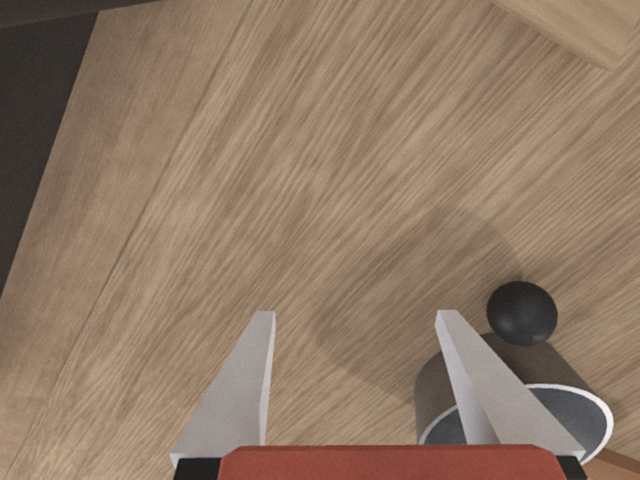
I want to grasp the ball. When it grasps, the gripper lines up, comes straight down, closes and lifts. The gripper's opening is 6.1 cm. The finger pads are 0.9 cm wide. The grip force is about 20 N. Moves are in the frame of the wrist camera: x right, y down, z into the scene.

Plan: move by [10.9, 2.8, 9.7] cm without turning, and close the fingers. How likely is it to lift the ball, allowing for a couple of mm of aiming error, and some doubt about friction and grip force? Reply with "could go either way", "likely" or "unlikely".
could go either way

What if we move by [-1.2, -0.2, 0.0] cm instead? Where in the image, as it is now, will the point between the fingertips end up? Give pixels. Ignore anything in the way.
[324, 311]

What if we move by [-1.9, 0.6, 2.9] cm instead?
[306, 318]
